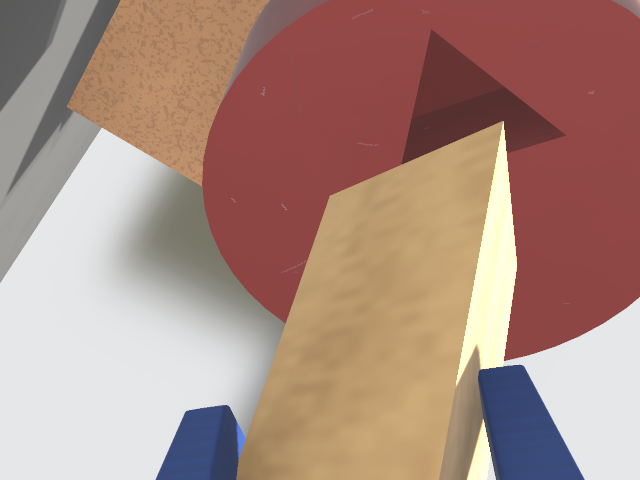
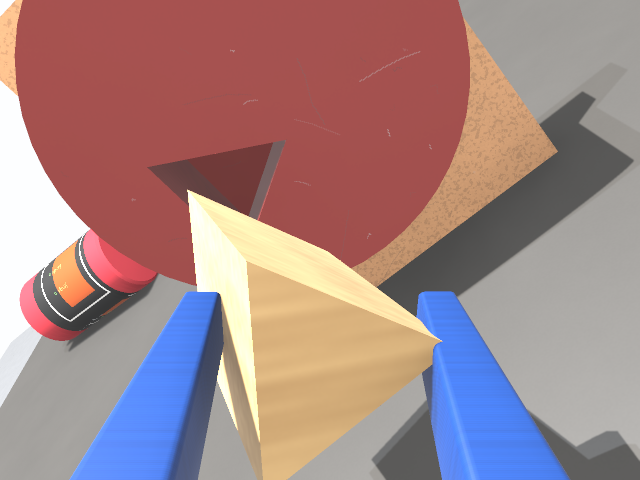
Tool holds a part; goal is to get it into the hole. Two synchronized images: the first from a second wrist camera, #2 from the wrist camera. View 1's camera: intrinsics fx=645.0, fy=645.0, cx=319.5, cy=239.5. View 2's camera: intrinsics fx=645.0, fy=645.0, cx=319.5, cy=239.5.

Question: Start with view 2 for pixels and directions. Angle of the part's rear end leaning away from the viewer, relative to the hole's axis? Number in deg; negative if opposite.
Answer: -15
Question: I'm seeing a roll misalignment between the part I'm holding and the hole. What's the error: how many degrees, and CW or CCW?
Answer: 40° CW
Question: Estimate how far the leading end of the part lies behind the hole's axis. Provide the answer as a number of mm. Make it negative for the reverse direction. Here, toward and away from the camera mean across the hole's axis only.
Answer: 5.0
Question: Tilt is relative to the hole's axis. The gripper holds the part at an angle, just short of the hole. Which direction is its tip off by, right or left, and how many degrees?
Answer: Left, 12 degrees
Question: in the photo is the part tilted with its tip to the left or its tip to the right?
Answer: left
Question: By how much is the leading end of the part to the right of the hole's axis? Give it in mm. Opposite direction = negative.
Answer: 6.5
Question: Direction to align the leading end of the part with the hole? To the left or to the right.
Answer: left
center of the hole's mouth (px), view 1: [463, 121]
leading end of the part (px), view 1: [446, 200]
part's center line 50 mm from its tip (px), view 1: [390, 449]
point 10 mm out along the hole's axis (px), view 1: [467, 144]
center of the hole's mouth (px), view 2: [226, 190]
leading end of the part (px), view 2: [241, 263]
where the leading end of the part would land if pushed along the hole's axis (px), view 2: [245, 207]
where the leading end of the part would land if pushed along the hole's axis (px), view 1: [437, 104]
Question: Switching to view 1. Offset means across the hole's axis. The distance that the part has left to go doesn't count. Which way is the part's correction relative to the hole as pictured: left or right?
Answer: Right
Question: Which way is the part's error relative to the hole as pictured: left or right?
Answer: Left
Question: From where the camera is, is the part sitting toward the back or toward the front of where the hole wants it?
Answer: front
